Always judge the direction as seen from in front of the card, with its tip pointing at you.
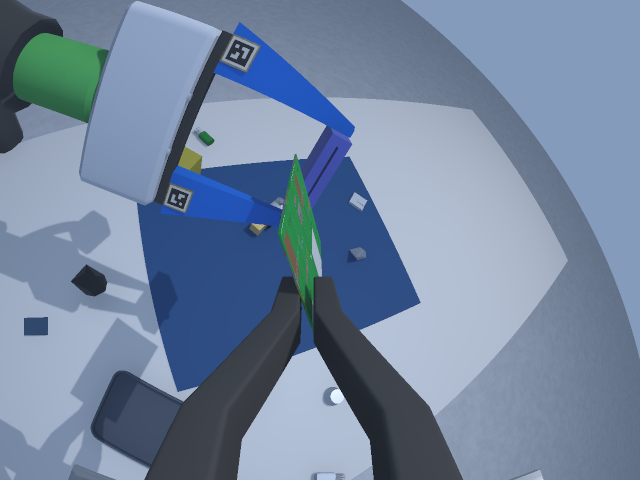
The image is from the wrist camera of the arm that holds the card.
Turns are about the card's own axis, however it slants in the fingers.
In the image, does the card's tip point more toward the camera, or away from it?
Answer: away
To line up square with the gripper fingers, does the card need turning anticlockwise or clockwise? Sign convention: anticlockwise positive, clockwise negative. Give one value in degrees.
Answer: 14
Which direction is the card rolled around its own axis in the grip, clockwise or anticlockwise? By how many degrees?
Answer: 14 degrees clockwise
